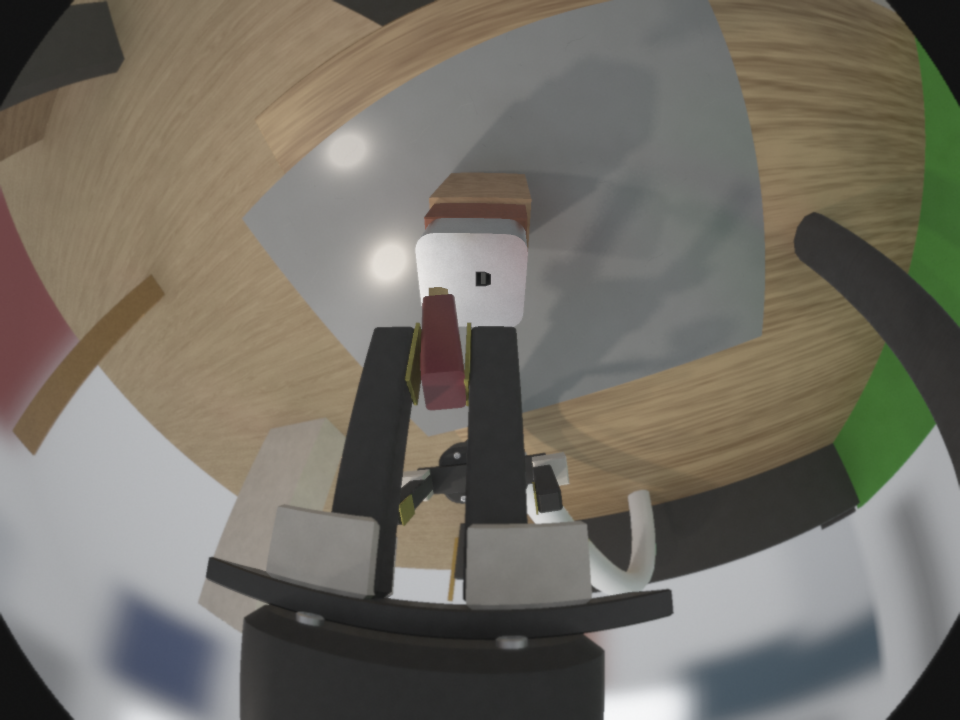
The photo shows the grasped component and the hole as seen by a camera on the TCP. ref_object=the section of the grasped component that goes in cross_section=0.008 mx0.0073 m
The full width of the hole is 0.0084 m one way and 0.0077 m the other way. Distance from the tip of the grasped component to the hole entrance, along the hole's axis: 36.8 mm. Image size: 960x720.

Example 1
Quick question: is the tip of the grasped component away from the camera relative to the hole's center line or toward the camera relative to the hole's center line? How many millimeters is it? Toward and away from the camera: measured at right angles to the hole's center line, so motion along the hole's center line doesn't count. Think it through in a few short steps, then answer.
Tip at (438, 295), hole at (483, 279)
Gap along the axis ≈ 36.8 mm
Pushed straight in, it lands at (452, 257)
Its miss has a component of 14.4 px toward the camera
Scale that way ≈ 1.82 px/mm
Offset = 14.4 / 1.82 = 7.9 mm
=> Toward, 7.9 mm

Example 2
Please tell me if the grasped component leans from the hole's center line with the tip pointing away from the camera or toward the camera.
Away

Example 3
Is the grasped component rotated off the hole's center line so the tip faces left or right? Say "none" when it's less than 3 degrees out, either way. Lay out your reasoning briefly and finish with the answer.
Tip at (438, 295)
50 mm back along its center line: (443, 383)
If it were straight, that would be at (408, 389)
The difference has a component of 33.8 px right
At about 3.66 px/mm, that's 33.8 / 3.66 = 9.2 mm
Its rear end leans asin(9.2 / 50) = 11° that way, so its tip points left
=> Left

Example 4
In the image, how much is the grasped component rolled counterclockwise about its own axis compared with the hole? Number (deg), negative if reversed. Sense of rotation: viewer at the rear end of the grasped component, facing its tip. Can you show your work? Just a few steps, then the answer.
Across its tip, its midline runs from (429, 296) to (448, 295)
Matched to the hole, that would run from (429, 296) to (448, 295)
So it's rolled about 0°
=> 0
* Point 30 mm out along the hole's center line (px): (478, 312)
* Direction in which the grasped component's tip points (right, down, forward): [-0.13, -0.62, 0.77]
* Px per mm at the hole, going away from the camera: 1.8
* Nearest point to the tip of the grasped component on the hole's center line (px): (476, 321)
